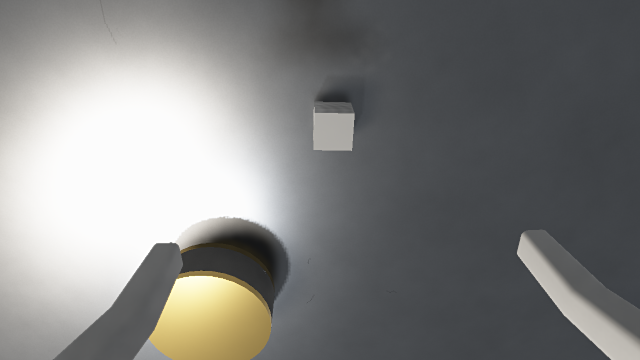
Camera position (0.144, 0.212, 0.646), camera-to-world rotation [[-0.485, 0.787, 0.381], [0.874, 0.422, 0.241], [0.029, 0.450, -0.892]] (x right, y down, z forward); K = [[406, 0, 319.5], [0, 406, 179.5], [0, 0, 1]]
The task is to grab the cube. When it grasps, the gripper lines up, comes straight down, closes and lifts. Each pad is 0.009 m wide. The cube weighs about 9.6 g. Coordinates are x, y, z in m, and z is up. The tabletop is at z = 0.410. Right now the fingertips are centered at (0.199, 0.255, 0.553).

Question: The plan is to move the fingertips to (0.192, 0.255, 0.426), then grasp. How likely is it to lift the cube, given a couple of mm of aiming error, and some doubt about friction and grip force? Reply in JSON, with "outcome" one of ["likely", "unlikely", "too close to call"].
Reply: {"outcome": "unlikely"}
